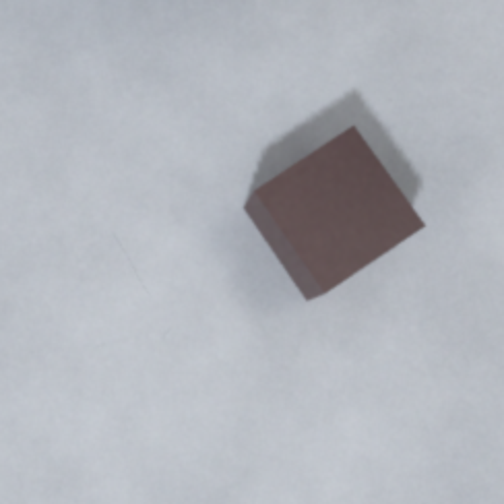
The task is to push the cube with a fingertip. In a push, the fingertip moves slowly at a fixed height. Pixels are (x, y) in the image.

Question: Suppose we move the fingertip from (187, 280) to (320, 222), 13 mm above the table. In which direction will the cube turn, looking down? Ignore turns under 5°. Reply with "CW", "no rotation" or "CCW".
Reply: no rotation
